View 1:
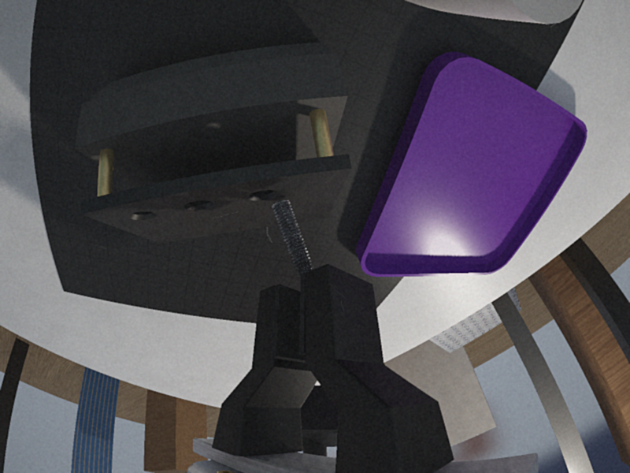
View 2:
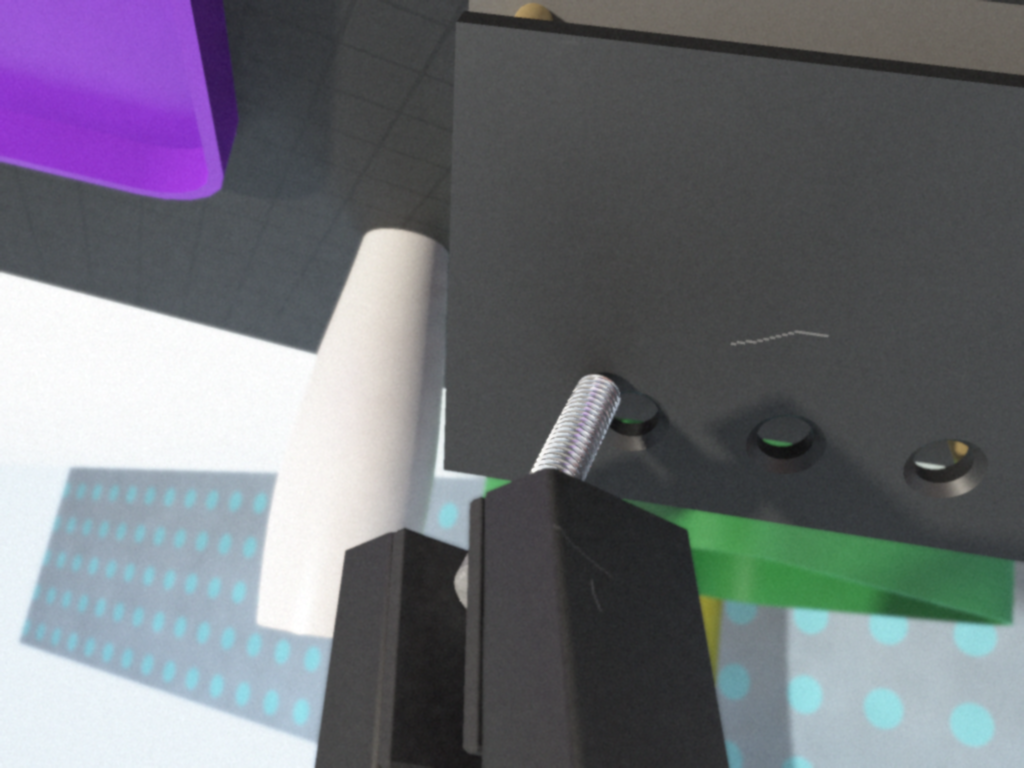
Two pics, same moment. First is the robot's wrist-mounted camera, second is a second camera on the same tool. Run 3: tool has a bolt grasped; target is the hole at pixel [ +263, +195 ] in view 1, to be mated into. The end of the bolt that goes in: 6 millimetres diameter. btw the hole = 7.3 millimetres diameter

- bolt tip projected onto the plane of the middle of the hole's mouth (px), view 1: (279, 198)
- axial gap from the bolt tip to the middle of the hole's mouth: 0.2 cm
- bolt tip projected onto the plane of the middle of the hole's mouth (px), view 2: (599, 384)
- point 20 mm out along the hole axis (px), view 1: (272, 261)

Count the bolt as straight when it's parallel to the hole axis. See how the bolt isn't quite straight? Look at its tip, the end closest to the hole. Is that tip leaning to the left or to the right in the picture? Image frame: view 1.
Left

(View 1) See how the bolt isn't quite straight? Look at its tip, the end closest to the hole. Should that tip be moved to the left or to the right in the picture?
Right
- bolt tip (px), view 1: (280, 203)
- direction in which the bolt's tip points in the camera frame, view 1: [-0.35, -0.93, 0.14]
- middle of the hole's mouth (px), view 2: (630, 421)
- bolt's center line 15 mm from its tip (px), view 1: (296, 247)
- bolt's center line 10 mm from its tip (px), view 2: (575, 440)
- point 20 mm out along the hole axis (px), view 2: (621, 530)
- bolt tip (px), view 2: (598, 392)

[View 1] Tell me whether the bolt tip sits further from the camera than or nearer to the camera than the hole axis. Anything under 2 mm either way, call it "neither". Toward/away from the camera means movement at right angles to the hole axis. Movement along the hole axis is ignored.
further

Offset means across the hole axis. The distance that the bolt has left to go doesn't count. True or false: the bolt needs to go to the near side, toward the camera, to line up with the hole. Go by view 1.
True

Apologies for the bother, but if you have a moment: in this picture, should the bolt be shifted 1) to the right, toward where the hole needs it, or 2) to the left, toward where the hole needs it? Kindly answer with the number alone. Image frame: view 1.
2

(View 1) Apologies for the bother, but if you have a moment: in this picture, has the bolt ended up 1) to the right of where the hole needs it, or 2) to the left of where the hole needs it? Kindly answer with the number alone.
1

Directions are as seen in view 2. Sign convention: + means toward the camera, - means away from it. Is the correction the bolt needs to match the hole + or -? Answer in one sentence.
The correction is -.
